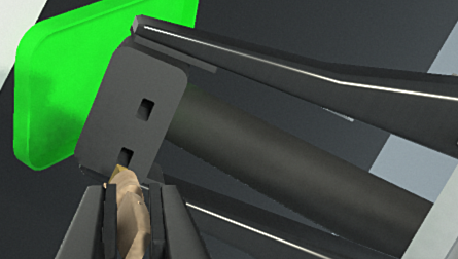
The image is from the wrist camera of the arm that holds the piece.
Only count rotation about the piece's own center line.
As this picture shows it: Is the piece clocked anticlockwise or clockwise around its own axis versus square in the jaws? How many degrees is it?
25 degrees clockwise

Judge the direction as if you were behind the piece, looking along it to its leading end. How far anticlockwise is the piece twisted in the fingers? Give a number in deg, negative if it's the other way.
-25
